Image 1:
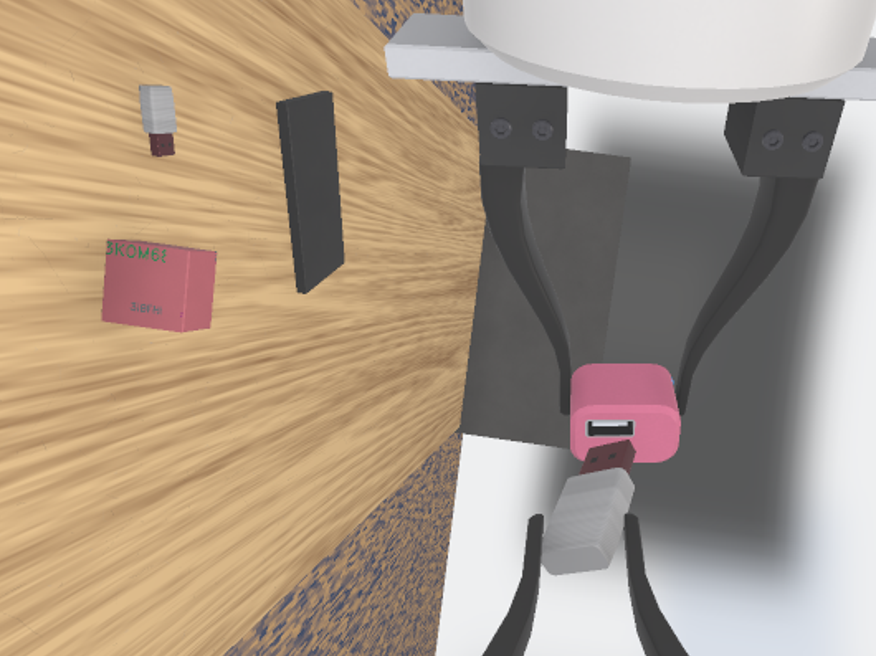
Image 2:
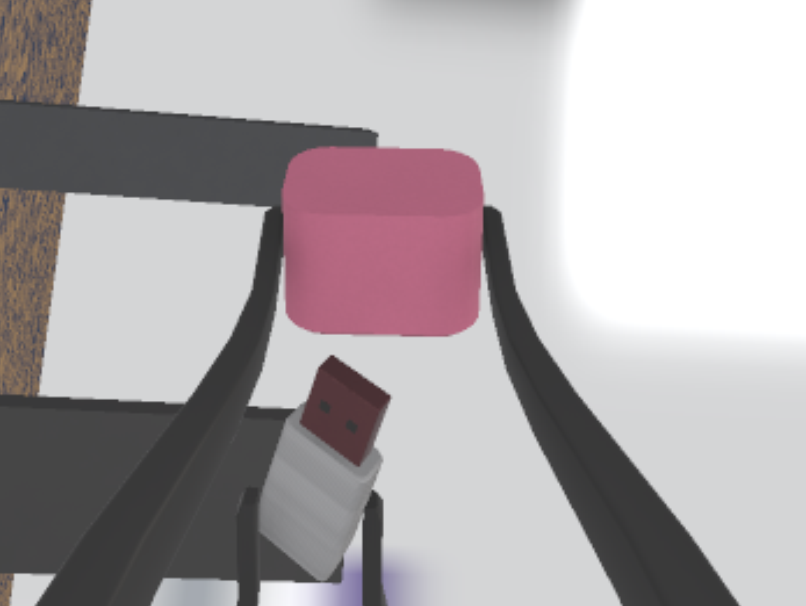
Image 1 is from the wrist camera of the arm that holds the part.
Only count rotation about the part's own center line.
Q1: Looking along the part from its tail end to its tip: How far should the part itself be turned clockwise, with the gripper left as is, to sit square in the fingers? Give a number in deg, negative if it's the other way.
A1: 28
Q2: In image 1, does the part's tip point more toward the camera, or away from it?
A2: Away
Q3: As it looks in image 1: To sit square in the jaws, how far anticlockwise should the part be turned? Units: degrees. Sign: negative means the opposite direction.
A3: -28
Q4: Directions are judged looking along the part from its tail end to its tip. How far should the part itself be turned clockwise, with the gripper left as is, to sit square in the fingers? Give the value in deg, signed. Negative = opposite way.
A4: 28
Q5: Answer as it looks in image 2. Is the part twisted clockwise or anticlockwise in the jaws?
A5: Clockwise
